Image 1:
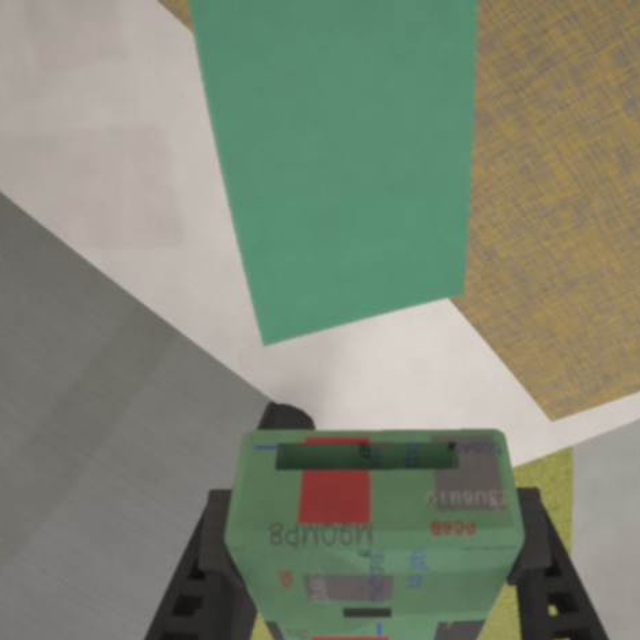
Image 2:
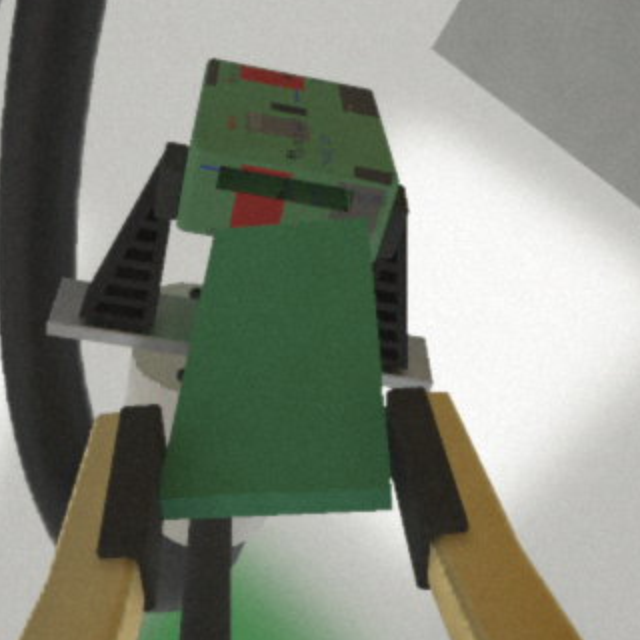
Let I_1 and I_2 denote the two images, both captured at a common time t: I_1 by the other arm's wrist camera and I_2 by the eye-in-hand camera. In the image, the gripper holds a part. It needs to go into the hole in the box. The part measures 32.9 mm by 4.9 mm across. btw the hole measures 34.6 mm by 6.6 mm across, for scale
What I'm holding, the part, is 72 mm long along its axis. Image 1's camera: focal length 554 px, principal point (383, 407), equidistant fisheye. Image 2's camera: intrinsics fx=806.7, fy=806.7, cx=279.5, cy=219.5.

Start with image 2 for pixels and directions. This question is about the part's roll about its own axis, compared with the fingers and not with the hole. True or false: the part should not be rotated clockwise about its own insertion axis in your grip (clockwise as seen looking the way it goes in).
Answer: False

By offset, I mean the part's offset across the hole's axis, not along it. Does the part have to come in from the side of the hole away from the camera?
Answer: No

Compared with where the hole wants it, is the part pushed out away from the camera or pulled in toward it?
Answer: Pulled in

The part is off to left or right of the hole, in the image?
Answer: Right

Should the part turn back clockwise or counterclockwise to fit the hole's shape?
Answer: clockwise

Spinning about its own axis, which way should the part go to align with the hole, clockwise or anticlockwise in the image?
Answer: It should go clockwise.

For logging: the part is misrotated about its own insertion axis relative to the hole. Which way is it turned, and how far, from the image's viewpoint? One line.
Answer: counterclockwise 19 degrees

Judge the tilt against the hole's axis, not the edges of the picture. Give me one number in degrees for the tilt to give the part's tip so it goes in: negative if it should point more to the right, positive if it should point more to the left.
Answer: +3°

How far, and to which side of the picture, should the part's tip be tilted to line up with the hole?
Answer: 3° to the left
